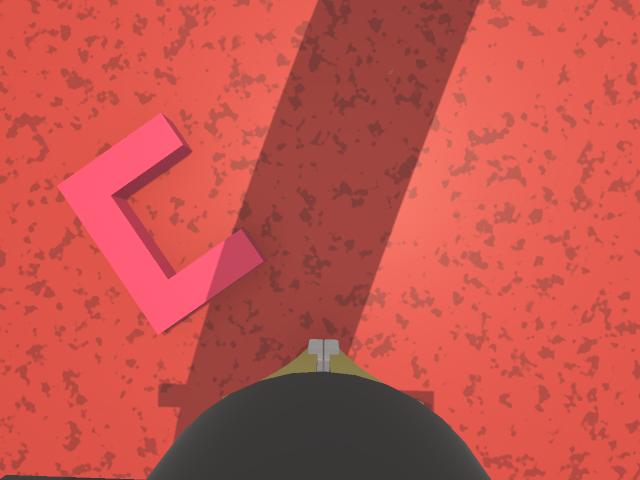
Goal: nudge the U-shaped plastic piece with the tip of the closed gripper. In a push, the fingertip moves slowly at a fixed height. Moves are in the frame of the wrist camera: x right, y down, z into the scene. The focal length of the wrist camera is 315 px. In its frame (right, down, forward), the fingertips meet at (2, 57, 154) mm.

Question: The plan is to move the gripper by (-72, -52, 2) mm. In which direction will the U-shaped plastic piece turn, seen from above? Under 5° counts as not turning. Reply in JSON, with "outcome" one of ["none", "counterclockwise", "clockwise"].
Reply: {"outcome": "none"}

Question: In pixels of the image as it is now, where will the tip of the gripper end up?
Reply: (178, 250)

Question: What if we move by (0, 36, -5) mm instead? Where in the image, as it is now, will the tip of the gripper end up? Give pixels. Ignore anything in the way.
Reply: (323, 437)

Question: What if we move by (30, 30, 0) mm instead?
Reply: (384, 417)

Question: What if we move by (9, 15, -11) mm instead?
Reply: (343, 399)

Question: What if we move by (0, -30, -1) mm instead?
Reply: (323, 295)

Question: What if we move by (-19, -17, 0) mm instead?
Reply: (284, 322)
